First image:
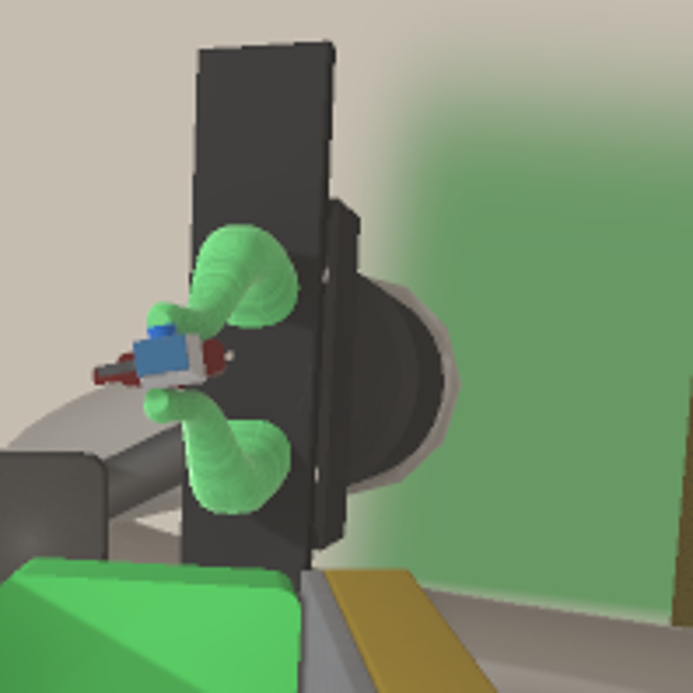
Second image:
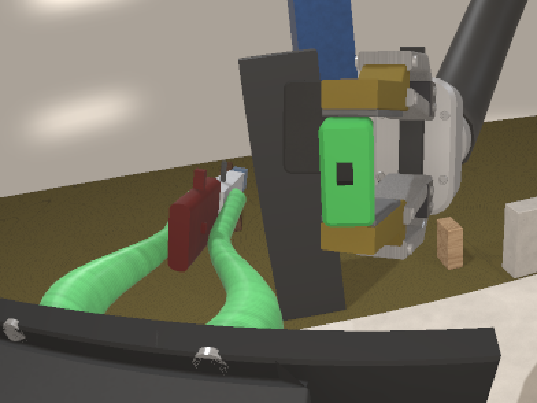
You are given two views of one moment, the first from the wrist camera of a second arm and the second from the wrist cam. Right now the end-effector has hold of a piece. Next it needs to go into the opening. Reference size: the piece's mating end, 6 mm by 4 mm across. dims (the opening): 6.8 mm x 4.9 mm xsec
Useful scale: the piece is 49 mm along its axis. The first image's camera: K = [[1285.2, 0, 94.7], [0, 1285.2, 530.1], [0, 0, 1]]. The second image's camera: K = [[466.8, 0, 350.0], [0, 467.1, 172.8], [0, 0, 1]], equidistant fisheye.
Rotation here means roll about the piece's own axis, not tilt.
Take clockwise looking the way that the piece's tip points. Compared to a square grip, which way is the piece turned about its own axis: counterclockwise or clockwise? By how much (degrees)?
Clockwise, 10°
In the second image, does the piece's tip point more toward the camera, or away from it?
Away
